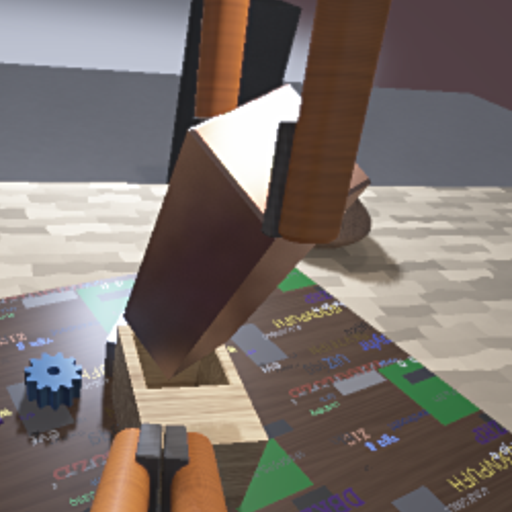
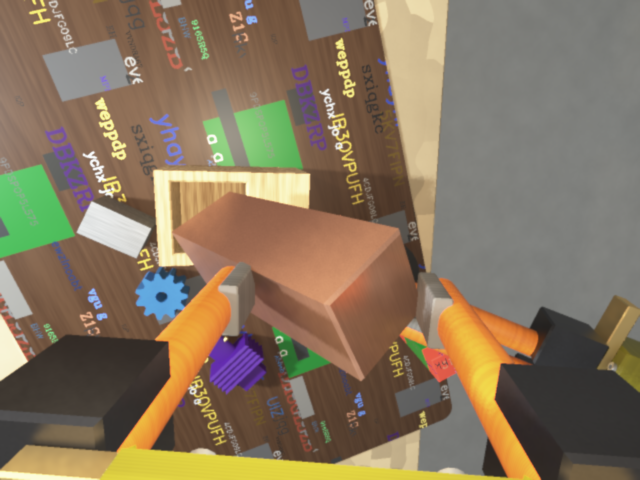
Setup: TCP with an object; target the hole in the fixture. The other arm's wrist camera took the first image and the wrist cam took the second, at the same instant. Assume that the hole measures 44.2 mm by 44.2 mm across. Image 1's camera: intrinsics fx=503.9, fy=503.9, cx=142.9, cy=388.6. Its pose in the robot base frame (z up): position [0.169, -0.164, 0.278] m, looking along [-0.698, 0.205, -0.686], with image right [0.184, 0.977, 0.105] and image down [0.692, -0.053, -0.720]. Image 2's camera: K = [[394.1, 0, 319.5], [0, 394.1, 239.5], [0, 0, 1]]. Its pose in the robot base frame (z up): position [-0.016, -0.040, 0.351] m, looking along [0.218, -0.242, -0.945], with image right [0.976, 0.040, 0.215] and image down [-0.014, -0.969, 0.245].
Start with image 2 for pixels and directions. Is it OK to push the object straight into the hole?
No. Tilt the object's rear end 29 deg left, pivoting on its tip. Turn it 30 deg clockwise, as seen from its rear end. Move the object 4.7 mm left and 7.3 mm toward the top of the picture. Then push it straight in.

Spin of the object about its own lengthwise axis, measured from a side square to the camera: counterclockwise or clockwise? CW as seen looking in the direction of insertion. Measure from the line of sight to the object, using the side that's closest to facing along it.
Clockwise

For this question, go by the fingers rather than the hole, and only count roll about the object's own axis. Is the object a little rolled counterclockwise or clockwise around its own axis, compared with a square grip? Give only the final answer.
Counterclockwise
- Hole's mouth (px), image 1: (179, 357)
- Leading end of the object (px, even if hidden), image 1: (175, 330)
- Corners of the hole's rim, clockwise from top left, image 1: (132, 333), (207, 331), (230, 383), (147, 387)
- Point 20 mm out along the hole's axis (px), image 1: (185, 327)
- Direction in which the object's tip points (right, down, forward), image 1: [-0.19, 0.30, 0.94]
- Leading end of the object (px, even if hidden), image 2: (217, 238)
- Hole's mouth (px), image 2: (210, 218)
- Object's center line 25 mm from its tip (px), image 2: (240, 248)
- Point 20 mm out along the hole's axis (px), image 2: (208, 225)
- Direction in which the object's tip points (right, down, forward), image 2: [-0.66, -0.20, 0.73]
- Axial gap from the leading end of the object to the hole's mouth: 22.5 mm
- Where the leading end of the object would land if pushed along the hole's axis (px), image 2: (218, 229)
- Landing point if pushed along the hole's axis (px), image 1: (168, 364)

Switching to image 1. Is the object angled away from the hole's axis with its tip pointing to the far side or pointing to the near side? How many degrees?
Far side, 27 deg

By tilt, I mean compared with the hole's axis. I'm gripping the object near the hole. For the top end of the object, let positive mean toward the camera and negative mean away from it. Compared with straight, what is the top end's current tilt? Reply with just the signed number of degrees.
27

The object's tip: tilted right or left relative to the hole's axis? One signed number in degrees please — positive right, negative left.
-10

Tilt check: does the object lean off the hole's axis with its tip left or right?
Left
